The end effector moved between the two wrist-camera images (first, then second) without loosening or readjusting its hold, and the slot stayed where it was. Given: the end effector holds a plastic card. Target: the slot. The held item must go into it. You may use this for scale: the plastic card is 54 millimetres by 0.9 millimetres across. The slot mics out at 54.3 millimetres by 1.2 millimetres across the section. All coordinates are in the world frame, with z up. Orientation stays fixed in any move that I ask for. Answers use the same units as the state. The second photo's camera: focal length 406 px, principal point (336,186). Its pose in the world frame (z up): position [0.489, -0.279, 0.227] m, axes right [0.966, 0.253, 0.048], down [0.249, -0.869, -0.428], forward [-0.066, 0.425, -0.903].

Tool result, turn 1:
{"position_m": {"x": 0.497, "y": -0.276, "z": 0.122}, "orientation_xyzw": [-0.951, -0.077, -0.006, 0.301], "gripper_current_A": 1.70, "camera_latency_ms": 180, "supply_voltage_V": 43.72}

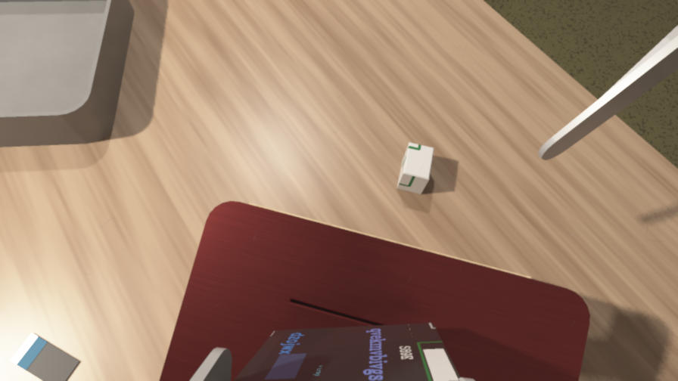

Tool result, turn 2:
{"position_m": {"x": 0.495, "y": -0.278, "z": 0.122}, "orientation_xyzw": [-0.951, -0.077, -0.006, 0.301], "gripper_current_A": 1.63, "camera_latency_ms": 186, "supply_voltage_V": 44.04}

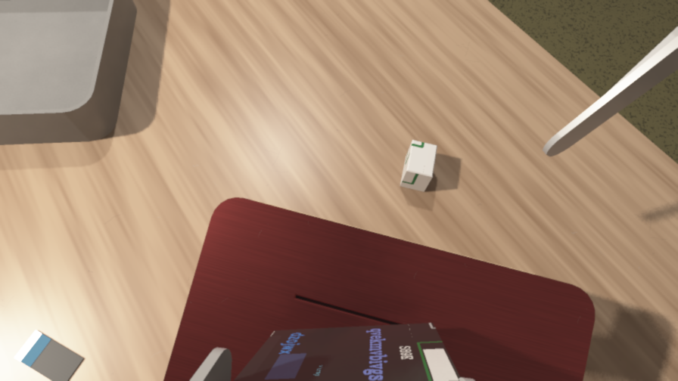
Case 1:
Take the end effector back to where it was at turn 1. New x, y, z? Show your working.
Now at {"x": 0.495, "y": -0.278, "z": 0.122}
Move by {"x": 0.002, "y": 0.002, "z": 0.000}
x: 0.495 + 0.002 = 0.497
y: -0.278 + 0.002 = -0.276
z: 0.122 + 0.000 = 0.122
Final answer: {"x": 0.497, "y": -0.276, "z": 0.122}
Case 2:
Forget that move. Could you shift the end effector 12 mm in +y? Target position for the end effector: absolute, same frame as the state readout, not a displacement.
{"x": 0.495, "y": -0.266, "z": 0.122}
